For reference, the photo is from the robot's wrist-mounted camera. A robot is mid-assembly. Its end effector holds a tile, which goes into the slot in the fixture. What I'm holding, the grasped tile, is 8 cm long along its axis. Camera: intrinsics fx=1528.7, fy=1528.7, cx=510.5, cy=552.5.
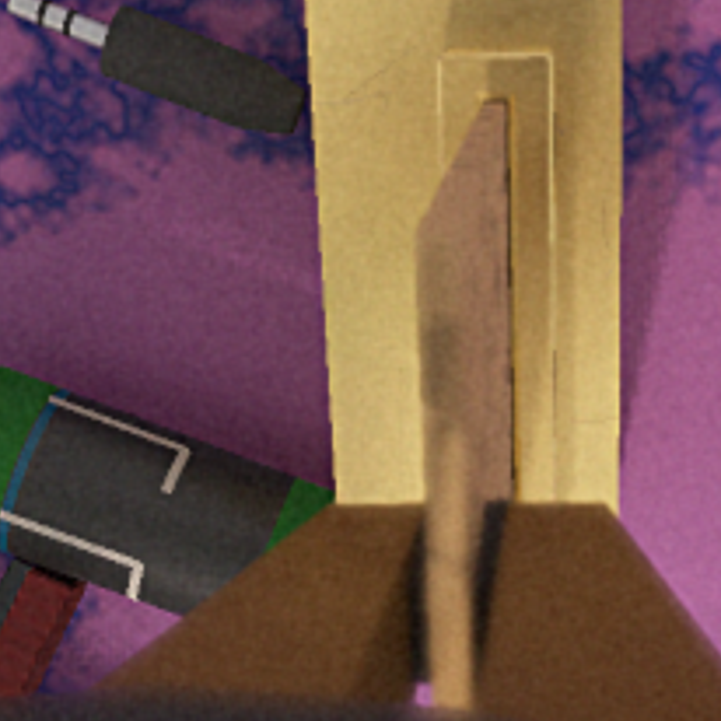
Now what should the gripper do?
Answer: It's lined up and straight, so slide it straight in.

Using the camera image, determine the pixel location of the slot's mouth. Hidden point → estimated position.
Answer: (500, 350)

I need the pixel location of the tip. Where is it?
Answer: (499, 353)

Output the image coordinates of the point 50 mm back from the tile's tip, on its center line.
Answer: (476, 509)

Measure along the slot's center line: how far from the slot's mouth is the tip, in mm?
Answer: Hard to tell from nearly end-on: probably 0 to 10 mm. A look from the side would help.

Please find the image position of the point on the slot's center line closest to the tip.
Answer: (499, 353)

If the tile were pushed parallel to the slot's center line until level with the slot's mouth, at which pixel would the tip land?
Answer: (499, 350)

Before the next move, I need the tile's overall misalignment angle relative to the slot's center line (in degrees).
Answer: 0.0°

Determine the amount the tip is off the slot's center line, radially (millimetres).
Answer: 0.1 mm
